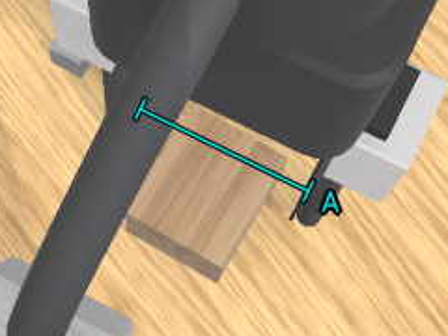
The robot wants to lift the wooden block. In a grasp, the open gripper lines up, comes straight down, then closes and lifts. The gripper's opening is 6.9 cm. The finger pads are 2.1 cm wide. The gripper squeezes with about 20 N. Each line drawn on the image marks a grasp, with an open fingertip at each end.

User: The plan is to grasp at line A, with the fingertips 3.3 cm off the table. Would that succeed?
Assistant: No.
